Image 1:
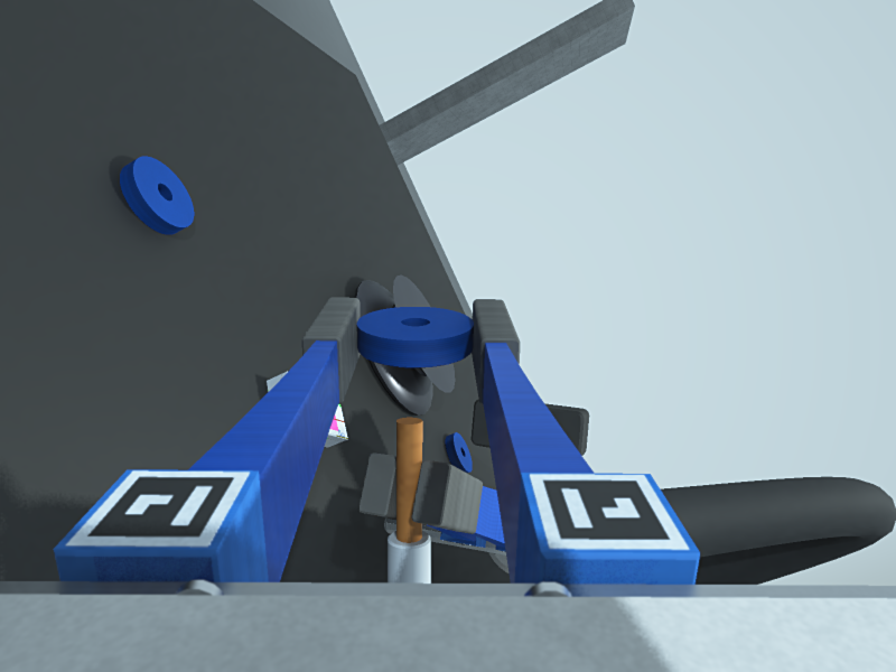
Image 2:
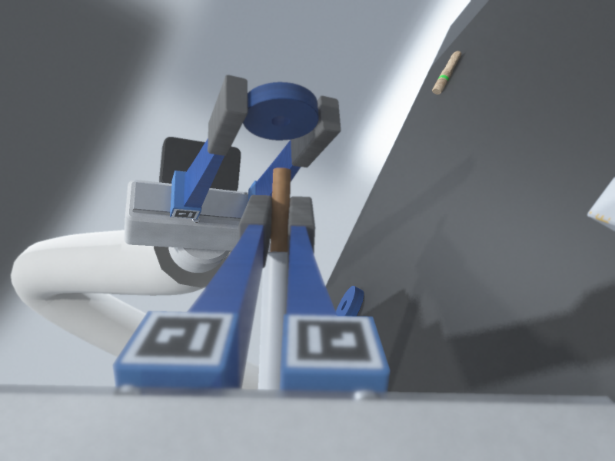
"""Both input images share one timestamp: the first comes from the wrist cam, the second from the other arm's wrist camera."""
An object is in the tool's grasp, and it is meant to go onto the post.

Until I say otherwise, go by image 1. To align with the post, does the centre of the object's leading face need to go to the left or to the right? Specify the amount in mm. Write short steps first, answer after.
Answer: Leading end at (415, 347), post at (409, 420)
Gap along the axis ≈ 21.7 mm
Pushed straight on, it lands at (415, 420)
Its miss has a component of 5.9 px to the right
Scale that way ≈ 3.4 px/mm
Offset = 5.9 / 3.4 = 1.7 mm
=> 1.7 mm left

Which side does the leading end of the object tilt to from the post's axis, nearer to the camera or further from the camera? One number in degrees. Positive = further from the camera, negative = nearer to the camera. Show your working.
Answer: If it were straight, the object would be seen about 81° from end-on
It's seen about 71° from end-on
Its back end leans 81 - 71 = 10° nearer to the camera, so its leading end points further from the camera
=> +10

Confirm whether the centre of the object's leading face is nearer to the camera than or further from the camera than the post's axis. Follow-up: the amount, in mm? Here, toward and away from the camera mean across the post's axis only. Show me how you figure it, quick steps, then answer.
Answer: Image 1: leading end at (415, 347), post at (409, 420)
Image 2: leading end at (280, 121), post at (282, 170)
Let g be the gap along the axis, d the offset away from image 1's camera, and s the offset to the right in image 1
s ≈ 1.7 mm
In image 1 it looks 21.0 mm out along the axis: 0.96 g + 0.27 d = 21.0
In image 2 it looks -1.4 mm across the axis (right is positive): 0.37 d - 0.93 s = -1.4
Solving: g = 21.7 mm, d = 0.5 mm
=> 0.5 mm further
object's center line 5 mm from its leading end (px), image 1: (415, 331)
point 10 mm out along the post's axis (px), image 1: (409, 387)
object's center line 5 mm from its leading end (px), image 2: (280, 111)
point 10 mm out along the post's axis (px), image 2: (282, 148)
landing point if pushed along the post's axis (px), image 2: (278, 169)

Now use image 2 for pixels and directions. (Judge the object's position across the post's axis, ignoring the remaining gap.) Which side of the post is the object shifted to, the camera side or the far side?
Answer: The camera side, 1.2 mm.

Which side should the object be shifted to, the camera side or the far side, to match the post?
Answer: The far side, 1.2 mm.

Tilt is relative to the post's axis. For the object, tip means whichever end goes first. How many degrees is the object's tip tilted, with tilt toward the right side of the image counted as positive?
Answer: 4°

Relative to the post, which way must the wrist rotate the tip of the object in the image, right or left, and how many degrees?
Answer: Left, 4 degrees
